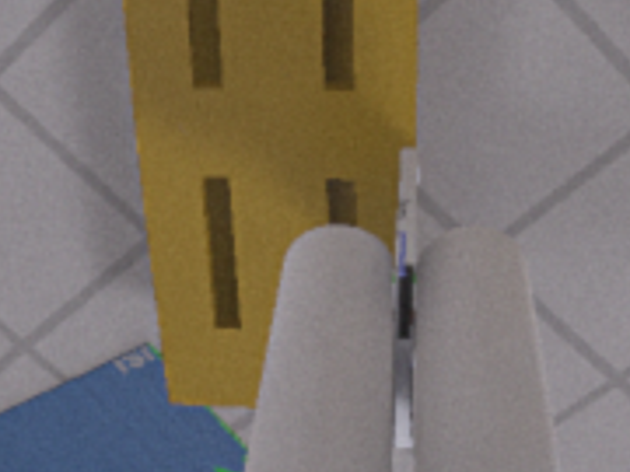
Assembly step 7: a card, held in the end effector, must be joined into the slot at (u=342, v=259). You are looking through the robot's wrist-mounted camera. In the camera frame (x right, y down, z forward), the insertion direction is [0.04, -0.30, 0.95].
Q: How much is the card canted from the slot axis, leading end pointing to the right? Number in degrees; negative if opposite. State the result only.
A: 1
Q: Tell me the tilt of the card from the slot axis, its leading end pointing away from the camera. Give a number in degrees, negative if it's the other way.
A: 3
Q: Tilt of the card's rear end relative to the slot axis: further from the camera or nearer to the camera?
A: nearer
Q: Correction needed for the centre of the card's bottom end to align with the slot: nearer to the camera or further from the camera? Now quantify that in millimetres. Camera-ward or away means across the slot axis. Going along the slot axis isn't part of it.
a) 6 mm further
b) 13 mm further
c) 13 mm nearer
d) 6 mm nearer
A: a
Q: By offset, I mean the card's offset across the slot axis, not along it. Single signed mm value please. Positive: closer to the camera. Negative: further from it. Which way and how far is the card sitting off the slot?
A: 6
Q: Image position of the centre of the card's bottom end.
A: [408, 228]
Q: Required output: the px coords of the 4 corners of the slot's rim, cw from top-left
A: [325, 178], [355, 179], [358, 333], [330, 332]
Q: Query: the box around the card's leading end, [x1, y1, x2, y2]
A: [400, 148, 417, 302]
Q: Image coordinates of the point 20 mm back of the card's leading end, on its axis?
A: [405, 308]
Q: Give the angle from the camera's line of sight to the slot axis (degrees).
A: 34
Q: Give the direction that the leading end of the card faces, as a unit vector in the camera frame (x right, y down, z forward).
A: [0.05, -0.25, 0.97]
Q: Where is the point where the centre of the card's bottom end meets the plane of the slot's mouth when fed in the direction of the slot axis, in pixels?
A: [409, 225]
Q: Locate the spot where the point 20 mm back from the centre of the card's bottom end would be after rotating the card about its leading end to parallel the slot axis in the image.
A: [408, 315]
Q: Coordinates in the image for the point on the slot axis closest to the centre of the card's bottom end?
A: [342, 262]
